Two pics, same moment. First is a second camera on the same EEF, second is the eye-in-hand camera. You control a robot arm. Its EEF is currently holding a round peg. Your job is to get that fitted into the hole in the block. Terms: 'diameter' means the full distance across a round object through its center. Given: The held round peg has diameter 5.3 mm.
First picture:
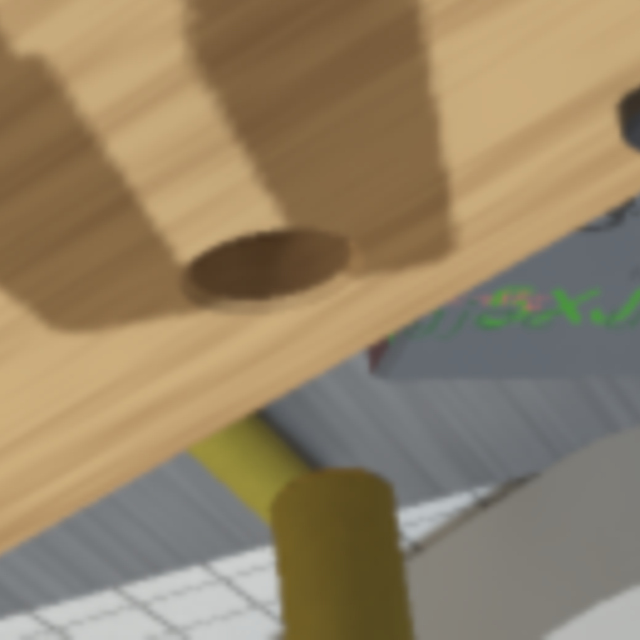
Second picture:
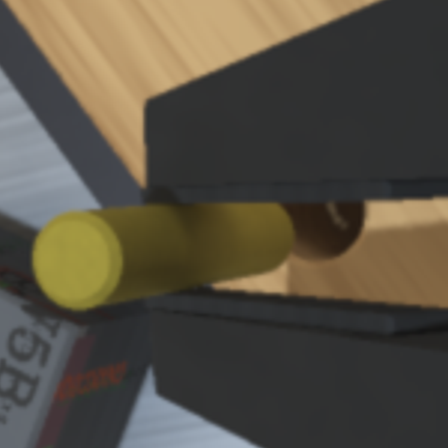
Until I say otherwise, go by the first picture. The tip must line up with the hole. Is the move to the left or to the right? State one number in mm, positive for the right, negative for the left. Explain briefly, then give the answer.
Tip at (330, 488), hole at (271, 272)
Gap along the axis ≈ 9.5 mm
Pushed straight in, it lands at (303, 276)
Its miss has a component of 30.8 px to the right
Scale that way ≈ 22.64 px/mm
Offset = 30.8 / 22.64 = 1.4 mm
=> -1.4

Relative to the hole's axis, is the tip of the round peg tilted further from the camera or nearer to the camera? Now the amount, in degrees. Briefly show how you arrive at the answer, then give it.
If it were straight, the round peg would be seen about 69° from end-on
It's seen about 69° from end-on
Its rear end leans 69 - 69 = 0°
=> 0°

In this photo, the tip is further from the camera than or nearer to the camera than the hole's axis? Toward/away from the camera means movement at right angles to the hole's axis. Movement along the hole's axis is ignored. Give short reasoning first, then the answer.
The first picture: tip at (330, 488), hole at (271, 272)
The second picture: tip at (258, 235), hole at (315, 212)
Let g be the gap along the axis, d the offset away from the first picture's camera, and s the offset to the right in the first picture
s ≈ 1.4 mm
In the first picture it looks 9.0 mm out along the axis: 0.9 g + 0.43 d = 9.0
In the second picture it looks 3.9 mm out along the axis: 0.31 g + 0.94 d + 0.18 s = 3.9
Solving: g = 9.7 mm, d = 0.7 mm
=> further

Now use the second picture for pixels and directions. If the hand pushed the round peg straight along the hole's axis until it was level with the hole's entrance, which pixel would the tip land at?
(302, 229)

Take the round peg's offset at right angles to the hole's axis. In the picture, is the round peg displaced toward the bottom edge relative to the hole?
Yes
